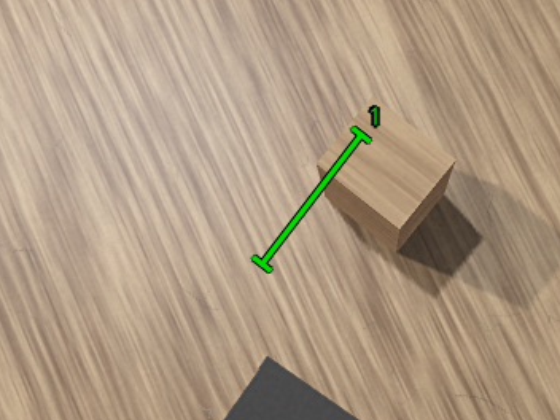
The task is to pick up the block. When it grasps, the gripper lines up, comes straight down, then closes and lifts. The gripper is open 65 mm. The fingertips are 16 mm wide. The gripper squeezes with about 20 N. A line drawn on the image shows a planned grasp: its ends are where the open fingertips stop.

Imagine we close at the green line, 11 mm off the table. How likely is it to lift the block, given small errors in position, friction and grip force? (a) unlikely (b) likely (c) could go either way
a
